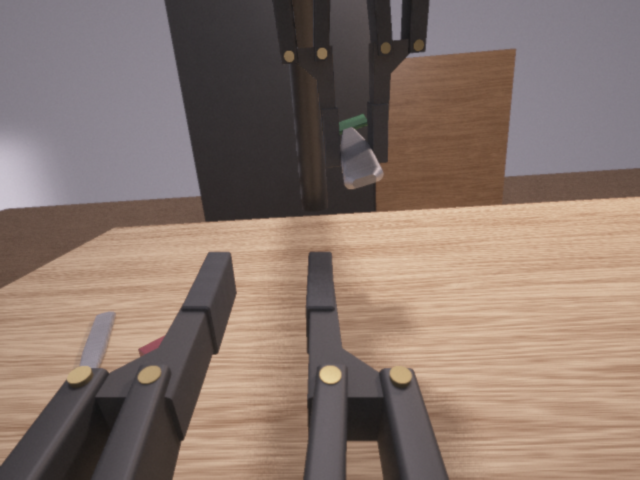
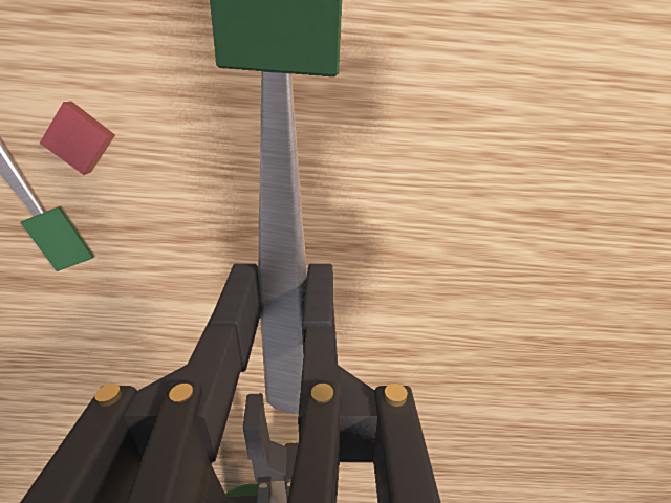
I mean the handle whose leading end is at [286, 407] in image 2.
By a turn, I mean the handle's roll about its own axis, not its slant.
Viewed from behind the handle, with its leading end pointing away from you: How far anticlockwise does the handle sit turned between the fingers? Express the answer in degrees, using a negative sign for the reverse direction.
-14

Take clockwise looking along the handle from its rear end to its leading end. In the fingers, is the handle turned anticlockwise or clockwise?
clockwise
